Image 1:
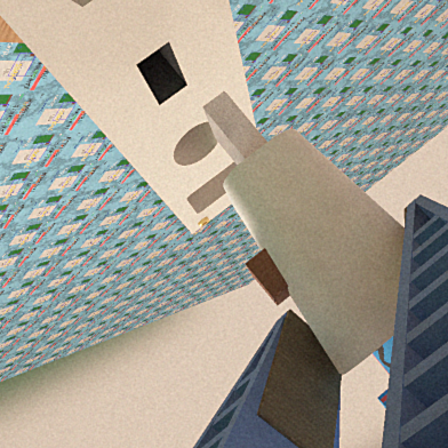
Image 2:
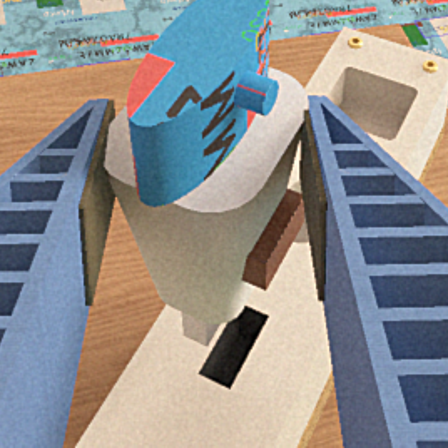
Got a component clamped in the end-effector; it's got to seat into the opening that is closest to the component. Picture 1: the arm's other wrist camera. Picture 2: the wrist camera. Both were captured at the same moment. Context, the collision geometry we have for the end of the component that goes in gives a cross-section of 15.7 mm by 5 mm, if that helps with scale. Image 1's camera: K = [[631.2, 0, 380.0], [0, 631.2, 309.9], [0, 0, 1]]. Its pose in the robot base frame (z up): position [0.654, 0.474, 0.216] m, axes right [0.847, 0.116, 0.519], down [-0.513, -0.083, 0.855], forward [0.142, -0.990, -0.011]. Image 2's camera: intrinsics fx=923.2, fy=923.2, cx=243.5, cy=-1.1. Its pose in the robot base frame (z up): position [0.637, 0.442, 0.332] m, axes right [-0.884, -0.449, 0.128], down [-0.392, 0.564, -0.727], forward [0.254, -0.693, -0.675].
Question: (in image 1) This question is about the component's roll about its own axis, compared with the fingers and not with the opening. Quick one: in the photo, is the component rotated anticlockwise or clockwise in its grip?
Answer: It's rotated clockwise in its grip.
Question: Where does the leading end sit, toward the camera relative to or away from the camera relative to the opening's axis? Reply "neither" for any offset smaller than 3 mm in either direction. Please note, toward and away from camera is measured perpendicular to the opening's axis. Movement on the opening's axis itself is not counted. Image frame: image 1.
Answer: neither
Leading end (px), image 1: (219, 115)
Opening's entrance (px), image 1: (163, 75)
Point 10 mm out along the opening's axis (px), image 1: (197, 116)
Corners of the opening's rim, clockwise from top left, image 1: (136, 64), (169, 41), (187, 85), (159, 105)
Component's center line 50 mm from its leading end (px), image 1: (388, 319)
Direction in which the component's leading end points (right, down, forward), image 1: [-0.64, -0.77, -0.01]
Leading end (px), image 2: (215, 309)
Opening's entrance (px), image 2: (234, 344)
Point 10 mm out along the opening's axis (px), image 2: (234, 316)
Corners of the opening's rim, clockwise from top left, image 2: (238, 302), (269, 315), (230, 389), (197, 374)
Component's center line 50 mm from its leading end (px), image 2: (206, 132)
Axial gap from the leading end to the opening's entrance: 13.1 mm
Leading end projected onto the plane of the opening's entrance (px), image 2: (216, 346)
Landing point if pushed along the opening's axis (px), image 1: (174, 61)
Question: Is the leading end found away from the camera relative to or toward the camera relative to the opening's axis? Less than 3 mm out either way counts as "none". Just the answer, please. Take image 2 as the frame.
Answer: none
